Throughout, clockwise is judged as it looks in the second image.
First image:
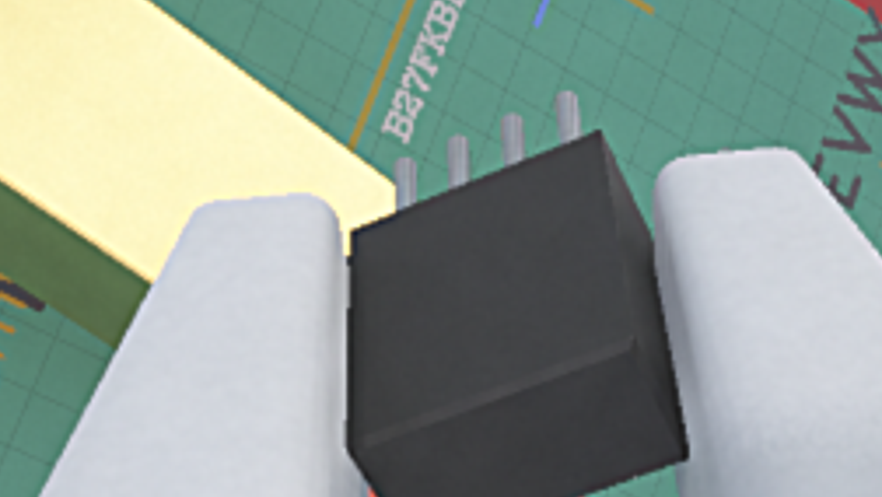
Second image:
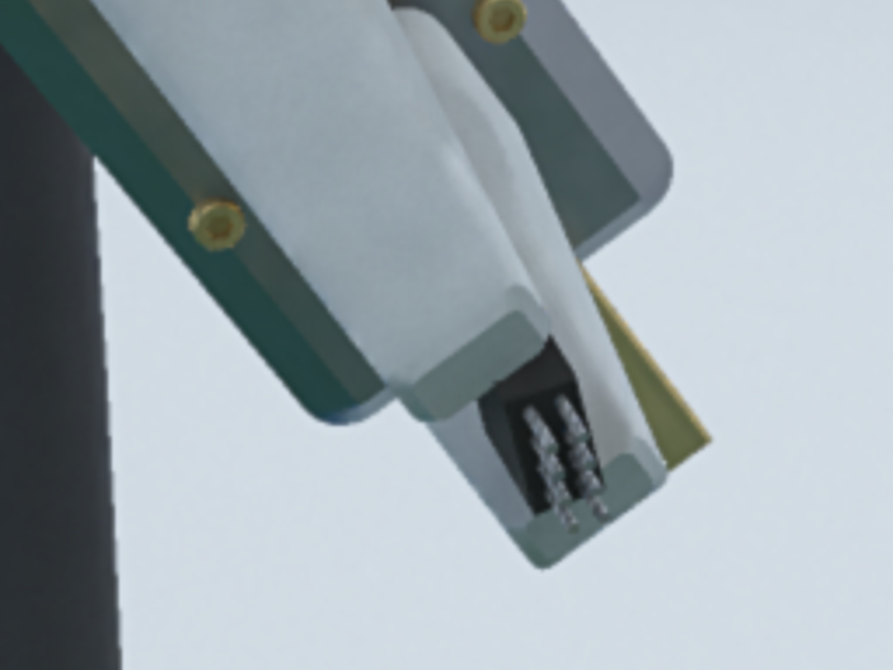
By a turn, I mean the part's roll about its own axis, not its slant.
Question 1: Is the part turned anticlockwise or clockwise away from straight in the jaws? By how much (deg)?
20° clockwise
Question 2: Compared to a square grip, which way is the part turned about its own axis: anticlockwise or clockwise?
Clockwise
